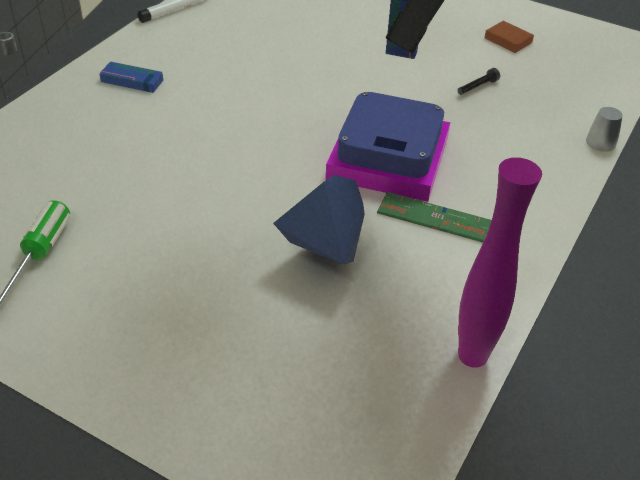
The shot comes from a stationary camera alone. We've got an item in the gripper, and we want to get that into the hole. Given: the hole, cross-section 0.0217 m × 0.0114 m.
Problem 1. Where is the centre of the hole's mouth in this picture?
[390, 143]
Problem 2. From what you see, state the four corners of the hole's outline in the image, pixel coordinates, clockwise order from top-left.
[376, 135], [407, 142], [403, 151], [373, 145]
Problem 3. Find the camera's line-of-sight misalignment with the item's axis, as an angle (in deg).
59
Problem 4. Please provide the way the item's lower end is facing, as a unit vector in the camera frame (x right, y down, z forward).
[-0.03, 0.72, 0.69]
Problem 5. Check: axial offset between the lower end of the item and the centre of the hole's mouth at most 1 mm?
No
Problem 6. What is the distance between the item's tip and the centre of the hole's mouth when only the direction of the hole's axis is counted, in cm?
7.20
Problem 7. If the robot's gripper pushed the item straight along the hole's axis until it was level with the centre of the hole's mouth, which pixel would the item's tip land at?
[390, 145]
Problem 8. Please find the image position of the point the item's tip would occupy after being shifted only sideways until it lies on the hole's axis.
[400, 52]
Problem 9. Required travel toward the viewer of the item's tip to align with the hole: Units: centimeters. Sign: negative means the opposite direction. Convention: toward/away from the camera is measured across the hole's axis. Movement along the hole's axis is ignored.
-0.14
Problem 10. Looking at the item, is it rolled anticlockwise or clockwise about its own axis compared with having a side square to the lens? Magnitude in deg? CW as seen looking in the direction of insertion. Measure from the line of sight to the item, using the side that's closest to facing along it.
9° clockwise
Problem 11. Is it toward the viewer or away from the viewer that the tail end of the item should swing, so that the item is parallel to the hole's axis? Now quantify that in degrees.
0°
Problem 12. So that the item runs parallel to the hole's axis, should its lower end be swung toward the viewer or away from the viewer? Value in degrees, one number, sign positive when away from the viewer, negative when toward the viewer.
0
